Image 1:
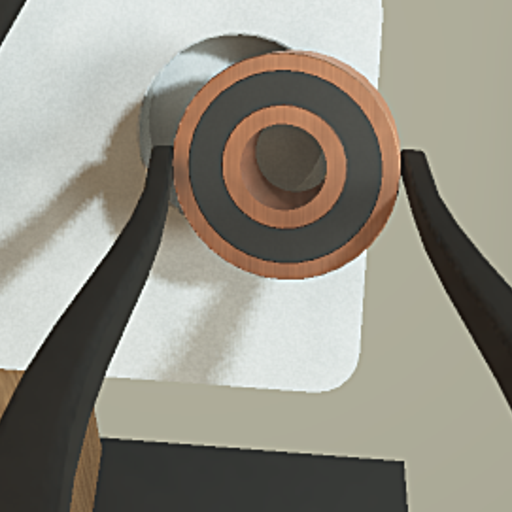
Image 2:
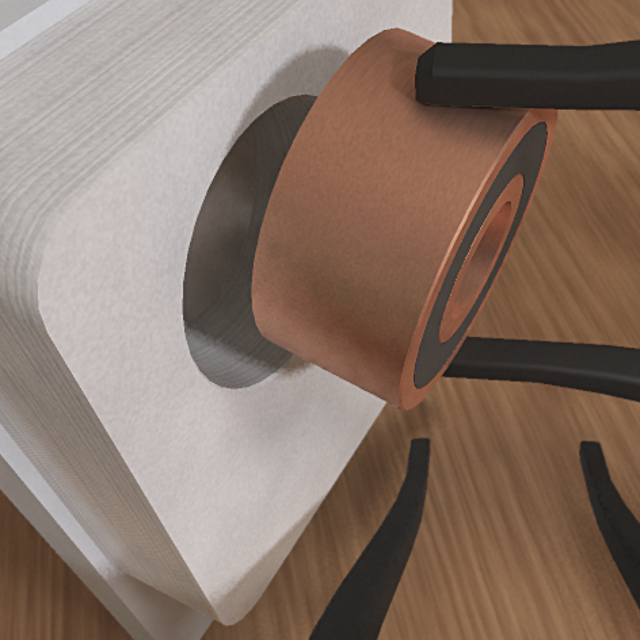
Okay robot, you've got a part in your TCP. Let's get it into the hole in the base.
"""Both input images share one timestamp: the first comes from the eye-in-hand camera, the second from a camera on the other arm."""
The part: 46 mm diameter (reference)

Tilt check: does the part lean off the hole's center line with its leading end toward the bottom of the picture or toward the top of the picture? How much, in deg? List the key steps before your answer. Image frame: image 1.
Leading end at (294, 152)
20 mm back along its center line: (283, 166)
If it were straight, that would be at (299, 168)
The difference has a component of 2.0 px toward the top of the picture
At about 4.91 px/mm, that's 2.0 / 4.91 = 0.4 mm
Its tail end leans asin(0.4 / 20) = 1° that way, so its leading end points toward the bottom of the picture
Answer: 1 deg down

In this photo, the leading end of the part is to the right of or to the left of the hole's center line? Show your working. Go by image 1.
Leading end at (294, 152), hole at (236, 132)
Gap along the axis ≈ 11.4 mm
Pushed straight in, it lands at (292, 145)
Its miss has a component of 55.5 px to the right
Scale that way ≈ 4.26 px/mm
Offset = 55.5 / 4.26 = 13.0 mm
Answer: Right

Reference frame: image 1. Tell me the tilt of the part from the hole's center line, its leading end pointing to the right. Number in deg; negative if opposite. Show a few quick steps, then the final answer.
Leading end at (294, 152)
20 mm back along its center line: (283, 166)
If it were straight, that would be at (299, 168)
The difference has a component of 15.9 px to the left
At about 4.99 px/mm, that's 15.9 / 4.99 = 3.2 mm
Its tail end leans asin(3.2 / 20) = 9° that way, so its leading end points to the right
Answer: 9

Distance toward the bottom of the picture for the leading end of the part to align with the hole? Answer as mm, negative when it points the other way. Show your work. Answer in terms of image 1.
Leading end at (294, 152), hole at (236, 132)
Gap along the axis ≈ 11.4 mm
Pushed straight in, it lands at (292, 145)
Its miss has a component of 12.3 px toward the bottom of the picture
Scale that way ≈ 4.21 px/mm
Offset = 12.3 / 4.21 = 2.9 mm
Answer: -2.9
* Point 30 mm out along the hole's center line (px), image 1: (235, 152)
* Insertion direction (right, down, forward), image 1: [0.06, -0.08, 1.00]
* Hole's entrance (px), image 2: (283, 251)
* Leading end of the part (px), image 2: (346, 196)
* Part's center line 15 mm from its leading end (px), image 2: (440, 241)
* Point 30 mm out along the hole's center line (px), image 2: (457, 313)
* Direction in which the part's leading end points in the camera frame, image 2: [-0.88, -0.45, 0.16]
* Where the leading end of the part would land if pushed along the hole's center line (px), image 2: (277, 174)
